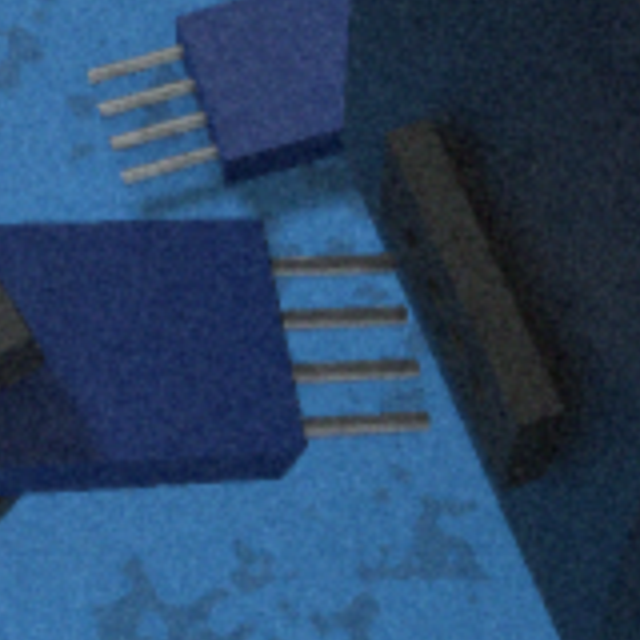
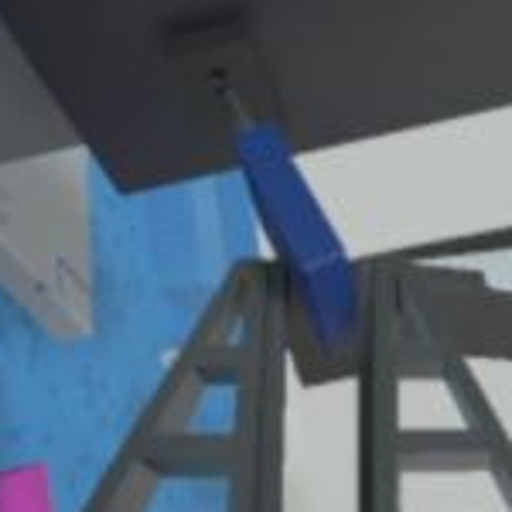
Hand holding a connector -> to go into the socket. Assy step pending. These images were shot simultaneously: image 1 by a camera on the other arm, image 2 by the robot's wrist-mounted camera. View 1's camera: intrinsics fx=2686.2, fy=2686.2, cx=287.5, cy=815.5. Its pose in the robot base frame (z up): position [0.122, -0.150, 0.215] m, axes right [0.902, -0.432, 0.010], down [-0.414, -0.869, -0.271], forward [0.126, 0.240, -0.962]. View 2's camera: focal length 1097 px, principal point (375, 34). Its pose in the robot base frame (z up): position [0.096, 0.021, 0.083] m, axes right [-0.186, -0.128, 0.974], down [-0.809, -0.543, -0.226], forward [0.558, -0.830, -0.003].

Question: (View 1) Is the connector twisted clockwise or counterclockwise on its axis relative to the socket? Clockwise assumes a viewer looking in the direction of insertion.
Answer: clockwise
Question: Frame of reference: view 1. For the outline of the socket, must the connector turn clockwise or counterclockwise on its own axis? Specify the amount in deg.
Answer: 4° counterclockwise
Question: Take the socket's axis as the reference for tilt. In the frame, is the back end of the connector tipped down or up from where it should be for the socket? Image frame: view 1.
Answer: up
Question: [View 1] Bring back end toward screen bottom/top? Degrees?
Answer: Toward screen bottom, 16°
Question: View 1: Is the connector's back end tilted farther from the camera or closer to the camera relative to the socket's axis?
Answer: closer
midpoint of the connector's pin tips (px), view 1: (409, 342)
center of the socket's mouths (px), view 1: (445, 315)
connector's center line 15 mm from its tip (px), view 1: (176, 352)
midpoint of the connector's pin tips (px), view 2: (237, 124)
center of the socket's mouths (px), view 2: (229, 100)
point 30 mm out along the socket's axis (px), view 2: (257, 341)
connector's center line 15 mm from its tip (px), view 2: (284, 211)
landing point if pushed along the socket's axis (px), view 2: (234, 105)
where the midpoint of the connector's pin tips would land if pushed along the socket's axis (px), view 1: (452, 327)
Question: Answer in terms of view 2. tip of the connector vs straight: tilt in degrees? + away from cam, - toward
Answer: +13°
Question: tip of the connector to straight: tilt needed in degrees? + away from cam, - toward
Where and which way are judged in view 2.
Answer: -13°
